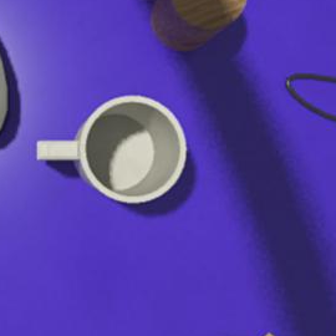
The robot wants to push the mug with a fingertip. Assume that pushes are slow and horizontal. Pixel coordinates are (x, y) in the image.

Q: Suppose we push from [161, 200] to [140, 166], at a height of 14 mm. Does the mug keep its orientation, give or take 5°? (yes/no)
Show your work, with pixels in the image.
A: In the image, it goes mostly up.
The center of mass is at [112, 150]. Projected to the push's height, it's at [108, 151].
The push's line passes right of the center of mass.
Pushing up, right of the center of mass, turns it counterclockwise.
Answer: no
